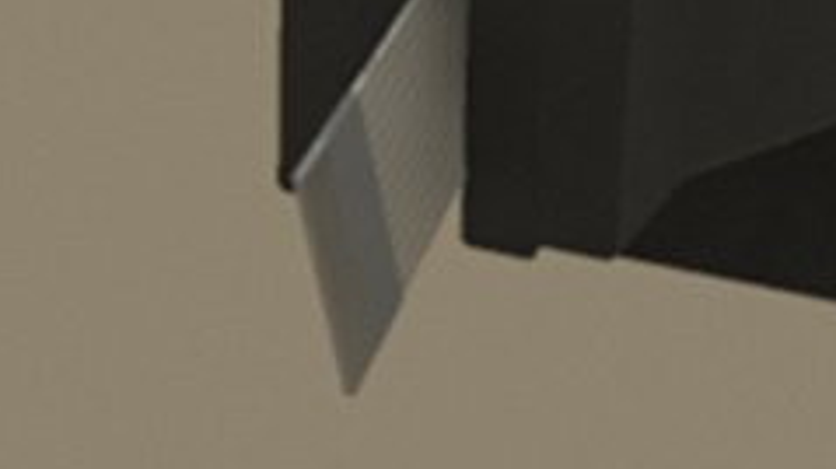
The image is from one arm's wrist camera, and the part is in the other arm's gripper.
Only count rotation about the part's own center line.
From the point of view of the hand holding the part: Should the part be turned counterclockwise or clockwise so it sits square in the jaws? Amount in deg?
counterclockwise, 10 deg
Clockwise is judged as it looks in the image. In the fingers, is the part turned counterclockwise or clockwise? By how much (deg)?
counterclockwise, 10 deg
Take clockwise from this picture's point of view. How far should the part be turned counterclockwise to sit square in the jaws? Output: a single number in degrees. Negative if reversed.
-10
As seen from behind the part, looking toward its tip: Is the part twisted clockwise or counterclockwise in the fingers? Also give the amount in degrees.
clockwise, 10 deg
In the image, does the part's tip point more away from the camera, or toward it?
toward
